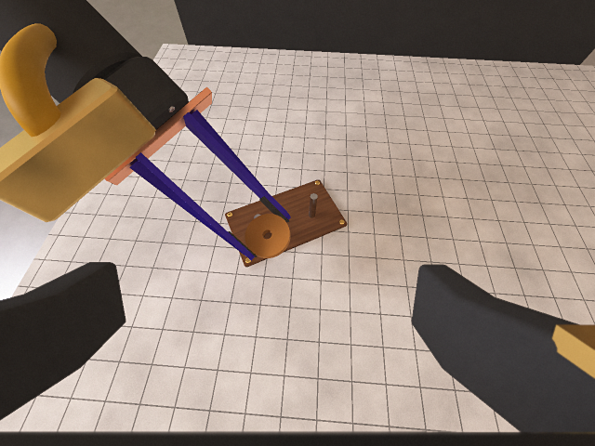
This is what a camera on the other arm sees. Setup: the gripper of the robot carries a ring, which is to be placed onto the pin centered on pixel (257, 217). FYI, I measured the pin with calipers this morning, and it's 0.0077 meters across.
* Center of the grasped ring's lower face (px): (268, 236)
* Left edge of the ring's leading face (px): (247, 242)
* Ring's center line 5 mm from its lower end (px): (267, 234)
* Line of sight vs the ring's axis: 23.3°
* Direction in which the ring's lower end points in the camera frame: [0.11, 0.38, 0.92]
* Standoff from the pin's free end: 15.0 mm
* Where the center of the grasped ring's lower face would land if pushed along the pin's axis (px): (269, 244)
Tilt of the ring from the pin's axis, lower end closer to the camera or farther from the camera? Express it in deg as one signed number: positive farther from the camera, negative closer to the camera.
+5.5
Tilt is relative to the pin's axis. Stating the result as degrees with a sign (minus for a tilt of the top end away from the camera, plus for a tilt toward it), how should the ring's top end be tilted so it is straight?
-5.5°
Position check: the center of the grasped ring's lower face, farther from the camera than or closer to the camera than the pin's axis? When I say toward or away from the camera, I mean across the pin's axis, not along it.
Closer
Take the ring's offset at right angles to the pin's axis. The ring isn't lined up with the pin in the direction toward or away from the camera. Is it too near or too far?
Too near
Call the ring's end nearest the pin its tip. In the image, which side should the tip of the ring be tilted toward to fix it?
Left
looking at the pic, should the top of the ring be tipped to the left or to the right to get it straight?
right
